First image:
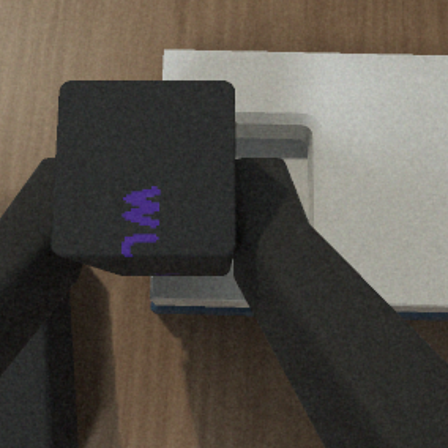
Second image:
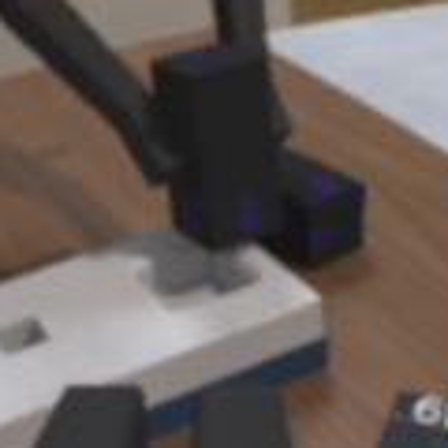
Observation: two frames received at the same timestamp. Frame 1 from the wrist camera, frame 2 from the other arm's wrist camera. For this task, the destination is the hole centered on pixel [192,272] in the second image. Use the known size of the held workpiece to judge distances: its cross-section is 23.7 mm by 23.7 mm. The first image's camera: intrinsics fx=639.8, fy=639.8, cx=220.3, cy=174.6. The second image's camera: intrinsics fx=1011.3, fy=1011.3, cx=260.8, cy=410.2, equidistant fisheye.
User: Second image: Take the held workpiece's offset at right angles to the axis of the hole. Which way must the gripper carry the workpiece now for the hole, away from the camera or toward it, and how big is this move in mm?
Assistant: Toward the camera, 17.3 mm.
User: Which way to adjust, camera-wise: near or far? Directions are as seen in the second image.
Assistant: Near.
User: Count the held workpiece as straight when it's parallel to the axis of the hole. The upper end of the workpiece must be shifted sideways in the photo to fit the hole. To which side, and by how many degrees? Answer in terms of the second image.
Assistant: Right, 3°
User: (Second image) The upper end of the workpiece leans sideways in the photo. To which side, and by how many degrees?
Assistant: Left, 3°
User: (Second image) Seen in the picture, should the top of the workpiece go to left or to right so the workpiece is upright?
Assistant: right
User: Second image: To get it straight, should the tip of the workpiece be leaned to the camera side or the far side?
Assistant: Lean it 4° to the far side.
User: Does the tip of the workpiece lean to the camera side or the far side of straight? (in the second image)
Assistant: It leans to the camera side, by 4°.
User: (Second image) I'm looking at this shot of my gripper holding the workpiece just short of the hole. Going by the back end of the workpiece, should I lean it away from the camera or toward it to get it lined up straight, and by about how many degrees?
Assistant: Toward the camera, 4°
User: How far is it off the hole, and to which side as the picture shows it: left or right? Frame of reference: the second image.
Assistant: 10.5 mm to the right
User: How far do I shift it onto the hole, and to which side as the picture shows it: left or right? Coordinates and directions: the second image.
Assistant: 10.5 mm to the left
